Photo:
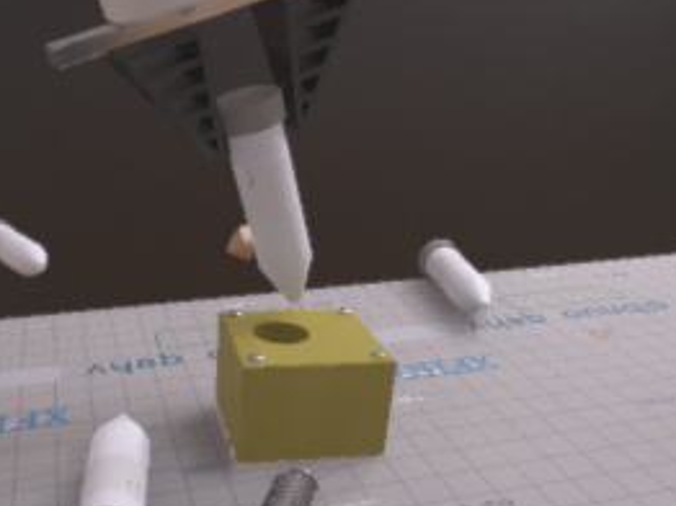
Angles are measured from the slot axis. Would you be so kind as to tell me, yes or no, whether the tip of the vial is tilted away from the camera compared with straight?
Yes
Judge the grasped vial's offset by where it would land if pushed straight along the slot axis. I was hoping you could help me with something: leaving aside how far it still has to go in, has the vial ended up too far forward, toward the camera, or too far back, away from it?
back
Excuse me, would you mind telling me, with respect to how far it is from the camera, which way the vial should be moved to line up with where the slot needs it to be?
Nearer the camera
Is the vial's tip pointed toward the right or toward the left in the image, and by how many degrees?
Toward the right, 16°
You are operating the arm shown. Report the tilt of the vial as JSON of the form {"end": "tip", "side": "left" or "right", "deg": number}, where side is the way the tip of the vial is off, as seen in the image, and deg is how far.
{"end": "tip", "side": "right", "deg": 16}
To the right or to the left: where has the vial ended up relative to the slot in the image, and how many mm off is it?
To the right, 4.5 mm
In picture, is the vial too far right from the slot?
Yes
